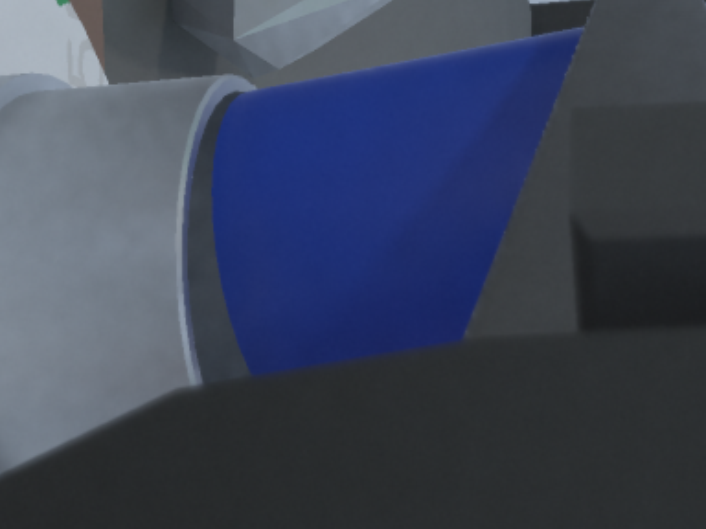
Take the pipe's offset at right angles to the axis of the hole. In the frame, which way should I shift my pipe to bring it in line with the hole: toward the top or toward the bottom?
bottom
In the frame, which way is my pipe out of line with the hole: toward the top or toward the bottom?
top
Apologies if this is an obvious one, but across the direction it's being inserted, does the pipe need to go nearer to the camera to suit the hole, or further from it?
nearer
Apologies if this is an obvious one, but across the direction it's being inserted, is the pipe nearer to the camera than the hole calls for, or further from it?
further
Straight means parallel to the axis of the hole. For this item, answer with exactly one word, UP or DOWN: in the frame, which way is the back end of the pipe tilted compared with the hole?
UP
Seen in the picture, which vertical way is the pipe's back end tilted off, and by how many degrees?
Up, 5°
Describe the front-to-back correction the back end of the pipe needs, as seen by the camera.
Leaning away from the camera
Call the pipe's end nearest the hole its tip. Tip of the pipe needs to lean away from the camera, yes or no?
No
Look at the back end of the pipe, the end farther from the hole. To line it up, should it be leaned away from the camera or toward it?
Away
